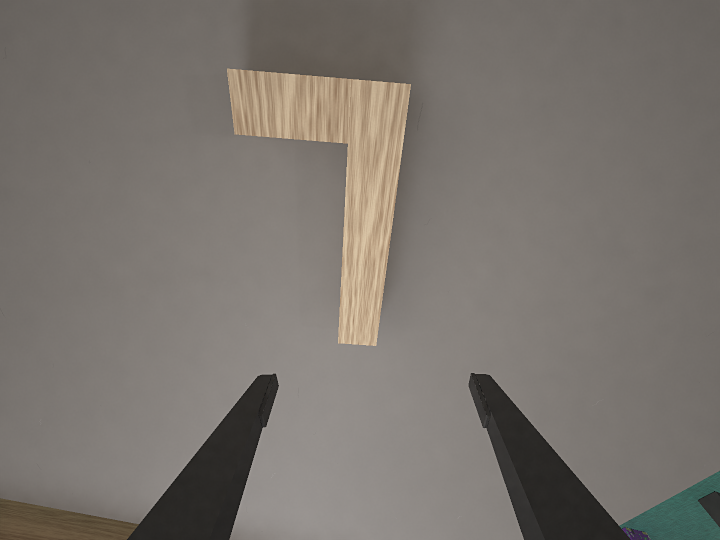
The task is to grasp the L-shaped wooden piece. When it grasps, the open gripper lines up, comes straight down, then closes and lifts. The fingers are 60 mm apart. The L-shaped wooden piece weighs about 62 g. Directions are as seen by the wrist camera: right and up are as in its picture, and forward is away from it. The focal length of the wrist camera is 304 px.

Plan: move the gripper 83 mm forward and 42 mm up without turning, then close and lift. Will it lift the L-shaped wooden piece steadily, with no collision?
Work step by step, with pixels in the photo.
Open fingertips: [315, 256] and [417, 255]
Their height above the table: 6 mm
Way in: clear.
The fingers overlap it by 16 mm from their tips.
Width at the pads: 24 mm
Once gripped, the pads press on it about 5° from head-on.
Weight: about 62 g
Center of mass: [350, 205], 33 mm horizontally from the middle of where it's gripped
The pads can hold that.
Answer: Yes
